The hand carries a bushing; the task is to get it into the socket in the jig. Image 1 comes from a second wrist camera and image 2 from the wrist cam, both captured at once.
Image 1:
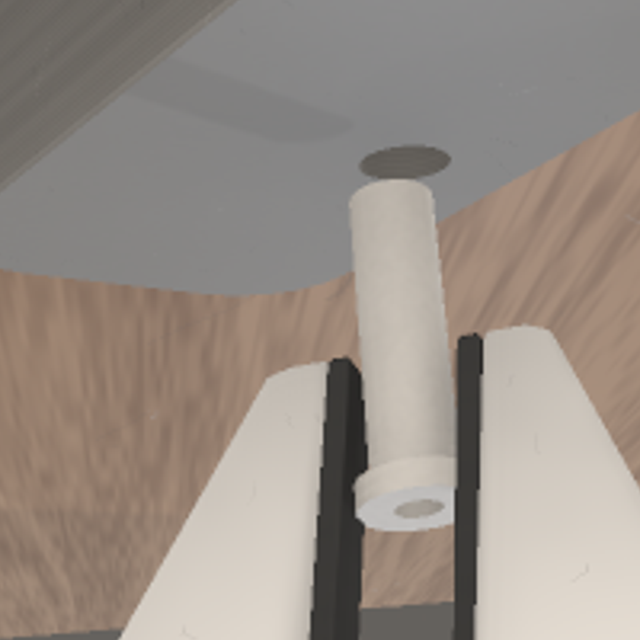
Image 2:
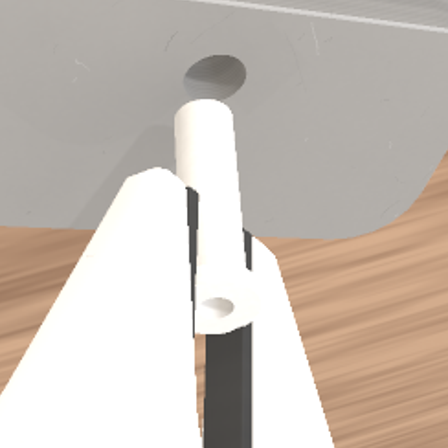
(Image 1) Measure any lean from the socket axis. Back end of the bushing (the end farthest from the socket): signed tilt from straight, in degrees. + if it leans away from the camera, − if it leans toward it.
-9°

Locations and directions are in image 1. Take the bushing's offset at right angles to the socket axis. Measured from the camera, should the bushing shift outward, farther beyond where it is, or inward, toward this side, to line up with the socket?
Outward

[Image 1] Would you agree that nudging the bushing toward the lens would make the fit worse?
Yes

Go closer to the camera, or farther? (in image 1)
Farther.

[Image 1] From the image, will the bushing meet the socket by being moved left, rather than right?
No

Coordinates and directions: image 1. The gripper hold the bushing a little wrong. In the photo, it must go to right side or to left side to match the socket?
Right side

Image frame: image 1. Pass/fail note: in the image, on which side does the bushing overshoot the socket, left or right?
Left
